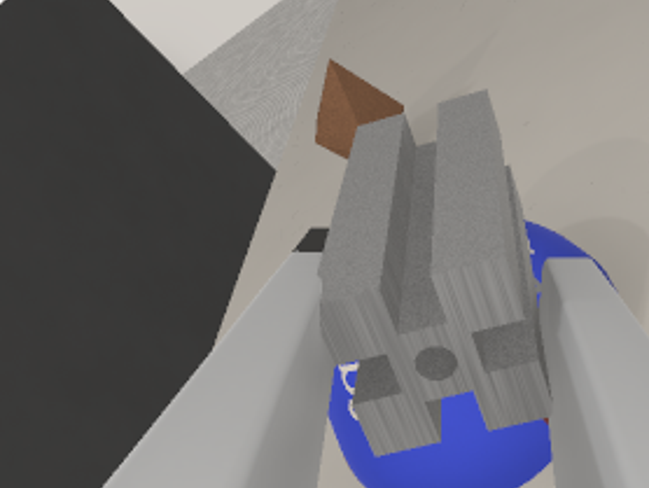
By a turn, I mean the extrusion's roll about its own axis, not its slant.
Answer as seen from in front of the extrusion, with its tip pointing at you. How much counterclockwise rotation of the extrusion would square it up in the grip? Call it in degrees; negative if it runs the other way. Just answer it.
+18
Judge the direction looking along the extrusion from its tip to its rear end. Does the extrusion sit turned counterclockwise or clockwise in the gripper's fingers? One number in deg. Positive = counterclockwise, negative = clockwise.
-18
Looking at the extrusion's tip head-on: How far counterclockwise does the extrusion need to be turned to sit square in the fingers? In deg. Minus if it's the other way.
+18
